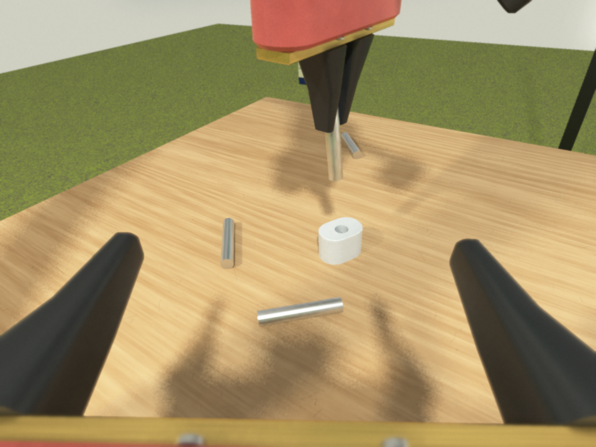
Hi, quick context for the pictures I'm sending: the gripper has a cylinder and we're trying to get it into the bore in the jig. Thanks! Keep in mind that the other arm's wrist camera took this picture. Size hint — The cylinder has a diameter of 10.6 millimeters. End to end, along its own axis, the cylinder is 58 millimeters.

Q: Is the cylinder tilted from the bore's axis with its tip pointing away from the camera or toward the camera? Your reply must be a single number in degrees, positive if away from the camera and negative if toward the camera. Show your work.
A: If it were straight, the cylinder would be seen about 61° from end-on
It's seen about 69° from end-on
Its tail end leans 69 - 61 = 8° away from the camera, so its tip points toward the camera
So: -8
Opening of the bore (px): (341, 229)
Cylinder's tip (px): (336, 178)
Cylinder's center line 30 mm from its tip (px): (332, 138)
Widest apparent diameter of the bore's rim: 14 px
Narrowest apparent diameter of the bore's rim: 8 px
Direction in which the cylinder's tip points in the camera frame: [0.12, 0.88, 0.46]
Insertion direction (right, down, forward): [0.04, 0.81, 0.58]
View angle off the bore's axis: 54°
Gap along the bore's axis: 45.7 mm
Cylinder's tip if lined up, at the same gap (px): (343, 178)
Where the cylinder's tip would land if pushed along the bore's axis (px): (335, 228)
